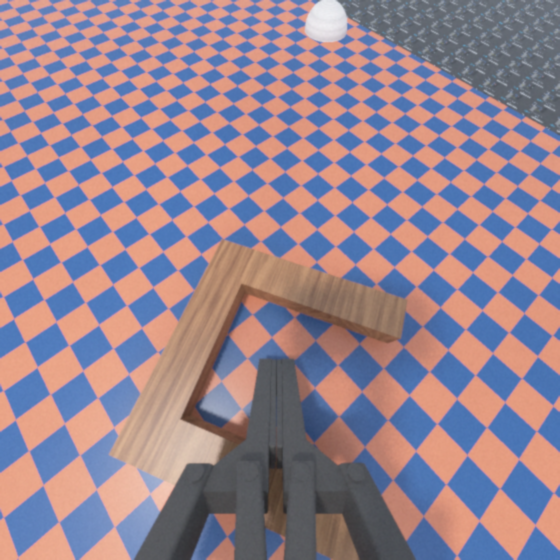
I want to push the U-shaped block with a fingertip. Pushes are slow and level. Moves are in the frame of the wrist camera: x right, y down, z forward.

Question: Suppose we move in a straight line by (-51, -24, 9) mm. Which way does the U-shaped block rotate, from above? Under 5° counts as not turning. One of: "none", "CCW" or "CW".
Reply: none

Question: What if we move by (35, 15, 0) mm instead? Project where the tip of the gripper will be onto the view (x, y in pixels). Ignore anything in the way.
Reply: (353, 402)

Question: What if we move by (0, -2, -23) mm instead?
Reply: (275, 384)
